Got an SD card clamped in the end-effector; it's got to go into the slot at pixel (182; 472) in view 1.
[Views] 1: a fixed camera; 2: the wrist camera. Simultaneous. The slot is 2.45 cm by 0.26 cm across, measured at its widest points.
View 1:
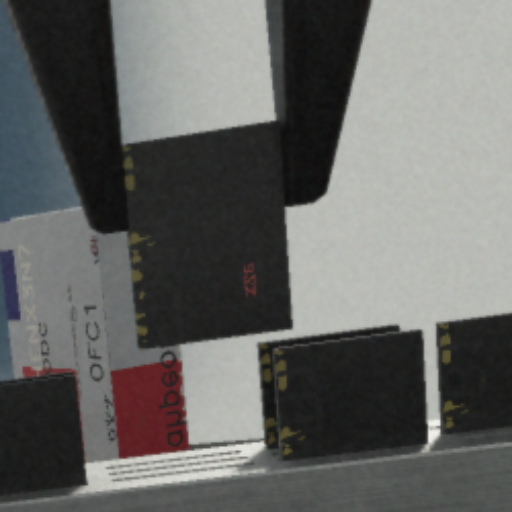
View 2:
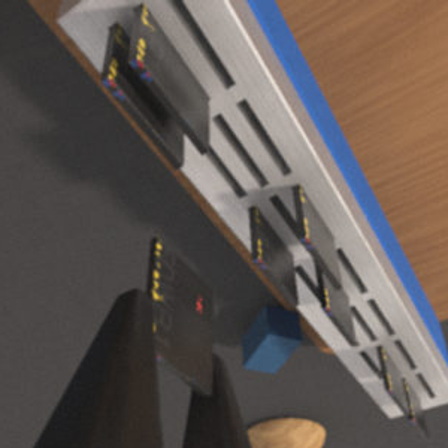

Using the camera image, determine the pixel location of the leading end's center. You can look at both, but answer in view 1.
[214, 339]
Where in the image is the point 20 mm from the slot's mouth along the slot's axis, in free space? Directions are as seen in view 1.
[172, 357]
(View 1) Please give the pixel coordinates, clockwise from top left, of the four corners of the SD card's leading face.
[137, 348], [290, 328], [292, 329], [139, 350]
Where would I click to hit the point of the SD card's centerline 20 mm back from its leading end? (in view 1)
[204, 211]
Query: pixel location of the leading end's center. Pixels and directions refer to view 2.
[183, 266]
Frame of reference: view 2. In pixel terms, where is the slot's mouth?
[219, 165]
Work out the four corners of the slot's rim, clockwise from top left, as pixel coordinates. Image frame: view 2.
[187, 132], [196, 126], [247, 194], [239, 199]
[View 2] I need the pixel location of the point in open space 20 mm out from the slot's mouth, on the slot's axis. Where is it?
[221, 219]
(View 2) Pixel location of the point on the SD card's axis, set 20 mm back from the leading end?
[180, 331]
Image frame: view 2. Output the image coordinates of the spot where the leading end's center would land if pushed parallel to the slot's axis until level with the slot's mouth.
[185, 202]
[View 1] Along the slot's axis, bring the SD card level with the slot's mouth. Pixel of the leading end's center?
[226, 482]
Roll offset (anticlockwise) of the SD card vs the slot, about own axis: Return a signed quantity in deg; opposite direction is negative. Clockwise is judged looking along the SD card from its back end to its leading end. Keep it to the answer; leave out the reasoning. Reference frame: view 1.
0.0
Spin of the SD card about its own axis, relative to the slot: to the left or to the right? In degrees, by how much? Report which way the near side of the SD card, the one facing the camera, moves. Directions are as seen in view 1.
0.0 degrees
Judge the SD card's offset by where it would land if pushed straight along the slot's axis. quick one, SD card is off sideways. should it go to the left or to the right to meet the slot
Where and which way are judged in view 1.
to the left
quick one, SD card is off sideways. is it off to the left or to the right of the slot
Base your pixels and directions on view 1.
to the right
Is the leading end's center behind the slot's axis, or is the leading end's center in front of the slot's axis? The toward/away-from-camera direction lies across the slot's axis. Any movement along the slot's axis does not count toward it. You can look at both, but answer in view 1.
In front
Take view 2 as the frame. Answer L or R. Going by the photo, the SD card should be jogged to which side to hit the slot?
R
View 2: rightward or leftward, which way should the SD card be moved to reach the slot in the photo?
rightward
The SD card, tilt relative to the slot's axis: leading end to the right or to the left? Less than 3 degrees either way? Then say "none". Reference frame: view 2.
none
